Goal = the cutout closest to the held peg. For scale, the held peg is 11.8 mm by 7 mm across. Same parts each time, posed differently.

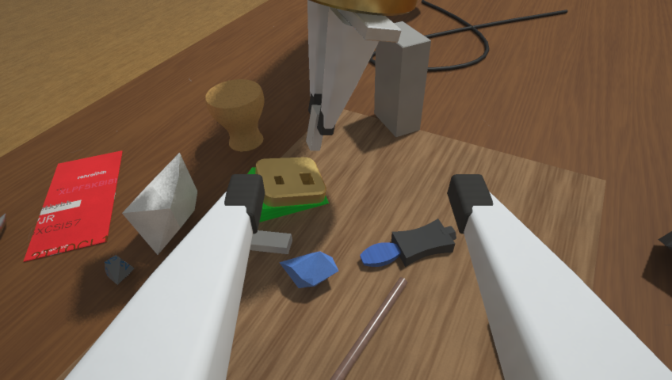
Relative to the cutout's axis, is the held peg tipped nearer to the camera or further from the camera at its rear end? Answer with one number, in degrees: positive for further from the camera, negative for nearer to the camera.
0
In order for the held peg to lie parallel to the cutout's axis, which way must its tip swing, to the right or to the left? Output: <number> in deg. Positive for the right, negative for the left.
0
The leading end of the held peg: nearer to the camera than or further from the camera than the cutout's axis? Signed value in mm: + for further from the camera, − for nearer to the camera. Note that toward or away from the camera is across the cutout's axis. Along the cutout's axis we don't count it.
0.0
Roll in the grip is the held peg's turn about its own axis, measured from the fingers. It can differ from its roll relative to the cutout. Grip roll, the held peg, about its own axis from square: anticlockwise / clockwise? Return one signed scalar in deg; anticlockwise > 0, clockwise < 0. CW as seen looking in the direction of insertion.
0
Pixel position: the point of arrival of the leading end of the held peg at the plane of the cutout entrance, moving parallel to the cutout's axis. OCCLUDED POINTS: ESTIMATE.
[307, 178]
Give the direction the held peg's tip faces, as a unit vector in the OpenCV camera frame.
[-0.19, 0.75, 0.63]

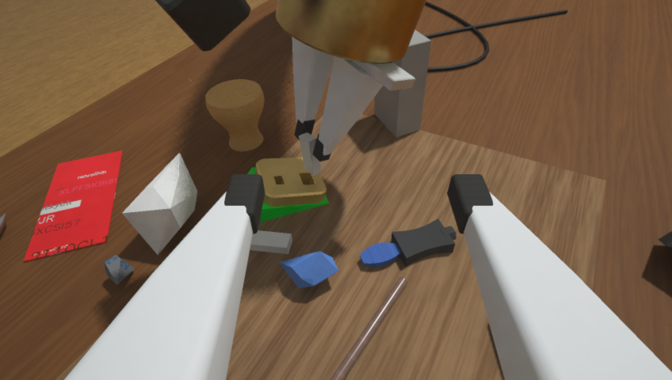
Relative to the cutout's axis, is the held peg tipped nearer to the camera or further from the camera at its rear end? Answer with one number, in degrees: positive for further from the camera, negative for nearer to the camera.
1
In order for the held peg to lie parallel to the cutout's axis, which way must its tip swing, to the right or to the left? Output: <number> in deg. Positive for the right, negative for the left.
-17
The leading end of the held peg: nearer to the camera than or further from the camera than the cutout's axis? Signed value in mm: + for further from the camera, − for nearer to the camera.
1.4
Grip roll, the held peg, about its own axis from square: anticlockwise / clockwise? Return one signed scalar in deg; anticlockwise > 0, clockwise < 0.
2
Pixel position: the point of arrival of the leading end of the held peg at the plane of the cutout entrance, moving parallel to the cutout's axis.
[311, 178]
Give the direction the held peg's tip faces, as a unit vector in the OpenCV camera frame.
[0.10, 0.78, 0.62]

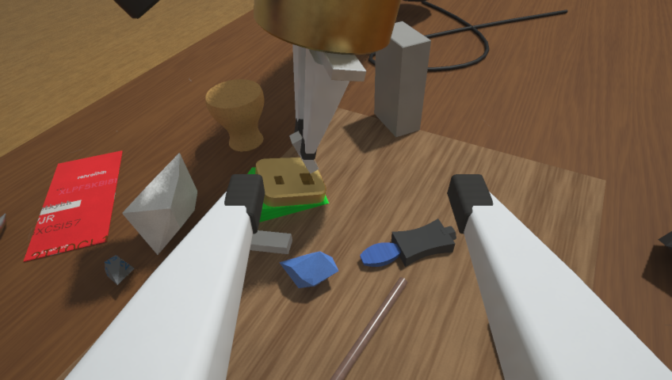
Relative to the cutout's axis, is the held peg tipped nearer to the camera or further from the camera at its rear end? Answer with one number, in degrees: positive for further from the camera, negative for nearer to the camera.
-5
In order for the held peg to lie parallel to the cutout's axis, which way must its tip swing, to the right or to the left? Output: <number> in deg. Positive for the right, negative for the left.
-33
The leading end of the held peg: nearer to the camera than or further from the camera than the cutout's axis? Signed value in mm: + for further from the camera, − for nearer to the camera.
0.4
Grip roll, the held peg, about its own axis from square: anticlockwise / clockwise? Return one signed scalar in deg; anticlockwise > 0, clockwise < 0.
2
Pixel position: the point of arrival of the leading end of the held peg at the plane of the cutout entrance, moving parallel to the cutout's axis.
[310, 178]
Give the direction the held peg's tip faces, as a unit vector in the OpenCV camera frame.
[0.38, 0.68, 0.63]

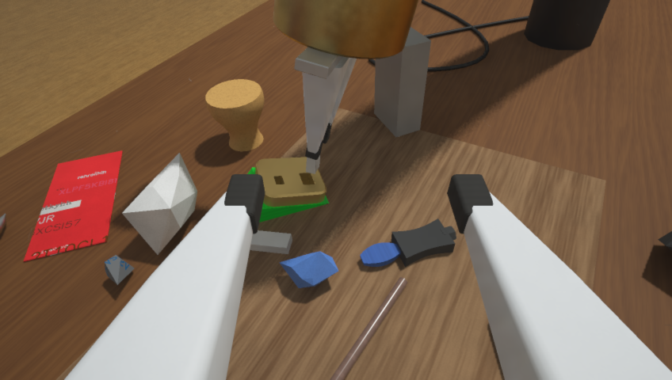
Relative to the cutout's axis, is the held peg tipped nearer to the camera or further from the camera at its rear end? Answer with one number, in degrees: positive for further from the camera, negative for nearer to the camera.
7
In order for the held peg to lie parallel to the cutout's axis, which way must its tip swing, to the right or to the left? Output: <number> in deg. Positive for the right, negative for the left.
-5
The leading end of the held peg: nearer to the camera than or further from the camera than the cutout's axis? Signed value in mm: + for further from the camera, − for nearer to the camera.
3.8
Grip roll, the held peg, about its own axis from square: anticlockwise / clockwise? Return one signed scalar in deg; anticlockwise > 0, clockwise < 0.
0
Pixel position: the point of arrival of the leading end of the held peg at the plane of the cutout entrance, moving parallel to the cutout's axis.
[311, 176]
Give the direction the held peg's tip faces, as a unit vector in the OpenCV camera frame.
[-0.11, 0.83, 0.54]

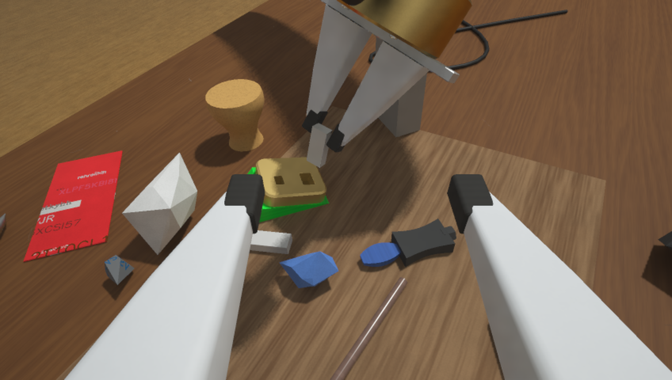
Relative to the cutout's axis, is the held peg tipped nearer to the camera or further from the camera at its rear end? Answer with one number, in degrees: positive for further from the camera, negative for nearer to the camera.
0
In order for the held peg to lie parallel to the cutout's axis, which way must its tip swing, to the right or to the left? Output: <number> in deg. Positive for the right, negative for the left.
0
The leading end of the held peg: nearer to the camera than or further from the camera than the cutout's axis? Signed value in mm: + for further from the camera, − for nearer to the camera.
-0.1
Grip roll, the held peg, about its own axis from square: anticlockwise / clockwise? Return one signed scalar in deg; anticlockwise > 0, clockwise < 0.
4
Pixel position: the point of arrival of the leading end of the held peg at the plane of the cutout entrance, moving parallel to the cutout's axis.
[312, 179]
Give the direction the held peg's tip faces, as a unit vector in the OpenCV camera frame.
[-0.19, 0.75, 0.63]
